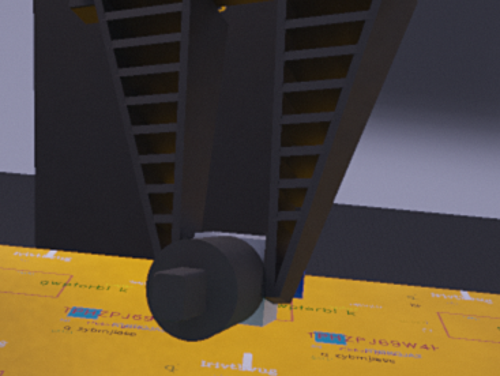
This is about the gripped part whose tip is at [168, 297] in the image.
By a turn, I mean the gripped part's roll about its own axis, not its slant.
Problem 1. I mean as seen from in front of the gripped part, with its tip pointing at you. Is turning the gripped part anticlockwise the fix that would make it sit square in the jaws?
yes
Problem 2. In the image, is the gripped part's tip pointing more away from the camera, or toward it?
toward
